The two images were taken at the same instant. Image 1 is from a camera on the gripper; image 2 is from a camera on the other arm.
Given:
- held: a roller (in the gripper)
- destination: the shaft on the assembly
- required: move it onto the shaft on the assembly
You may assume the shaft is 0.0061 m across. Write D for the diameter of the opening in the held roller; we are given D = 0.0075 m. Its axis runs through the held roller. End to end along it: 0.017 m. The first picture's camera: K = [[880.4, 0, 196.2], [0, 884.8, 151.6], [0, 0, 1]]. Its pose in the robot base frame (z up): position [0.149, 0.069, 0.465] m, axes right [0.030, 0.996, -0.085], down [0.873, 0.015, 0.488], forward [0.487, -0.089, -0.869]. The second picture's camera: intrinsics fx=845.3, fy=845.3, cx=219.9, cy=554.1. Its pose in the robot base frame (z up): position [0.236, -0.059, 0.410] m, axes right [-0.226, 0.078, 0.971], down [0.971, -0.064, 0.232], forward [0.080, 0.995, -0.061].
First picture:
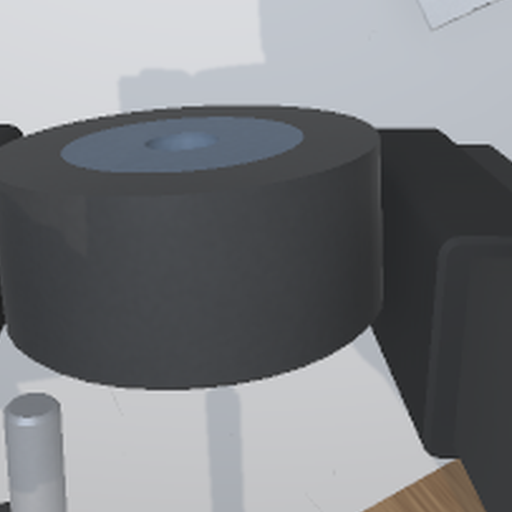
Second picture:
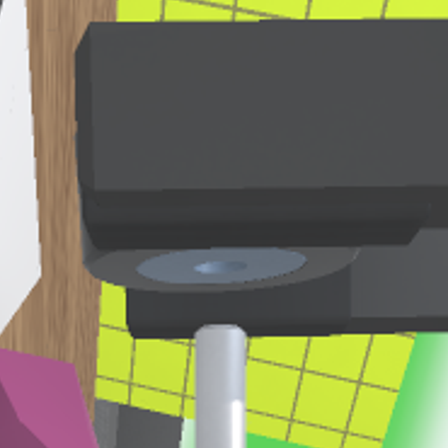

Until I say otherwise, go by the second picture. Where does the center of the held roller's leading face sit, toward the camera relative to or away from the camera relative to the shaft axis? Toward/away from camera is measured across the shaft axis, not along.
away

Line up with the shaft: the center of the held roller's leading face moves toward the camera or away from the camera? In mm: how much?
18 mm toward
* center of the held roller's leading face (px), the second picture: (221, 267)
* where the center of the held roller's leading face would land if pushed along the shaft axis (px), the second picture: (221, 354)

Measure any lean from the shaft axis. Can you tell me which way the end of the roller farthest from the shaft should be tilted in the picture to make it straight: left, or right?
Right

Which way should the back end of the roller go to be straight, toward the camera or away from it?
Away from the camera, by 3°.
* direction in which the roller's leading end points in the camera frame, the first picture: [0.07, 0.97, 0.23]
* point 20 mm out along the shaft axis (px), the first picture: (19, 228)
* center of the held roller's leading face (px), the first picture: (194, 302)
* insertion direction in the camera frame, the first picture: [0.01, 0.96, 0.28]
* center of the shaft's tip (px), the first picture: (31, 404)
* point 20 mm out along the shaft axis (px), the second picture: (220, 156)
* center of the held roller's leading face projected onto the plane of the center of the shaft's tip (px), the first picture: (195, 405)
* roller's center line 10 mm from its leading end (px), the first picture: (187, 208)
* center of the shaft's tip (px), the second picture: (220, 328)

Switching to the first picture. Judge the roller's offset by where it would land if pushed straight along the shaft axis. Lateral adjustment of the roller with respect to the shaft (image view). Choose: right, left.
Left

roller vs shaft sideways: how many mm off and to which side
17 mm, right
